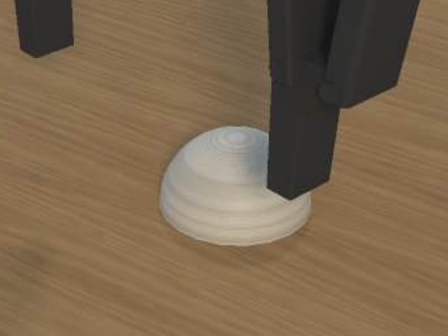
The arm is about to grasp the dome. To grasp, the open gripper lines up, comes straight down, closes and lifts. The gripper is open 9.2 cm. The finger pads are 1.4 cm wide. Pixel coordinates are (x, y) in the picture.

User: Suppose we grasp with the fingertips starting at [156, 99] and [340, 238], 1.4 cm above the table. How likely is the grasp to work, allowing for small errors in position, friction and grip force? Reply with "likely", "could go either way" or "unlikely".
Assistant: could go either way
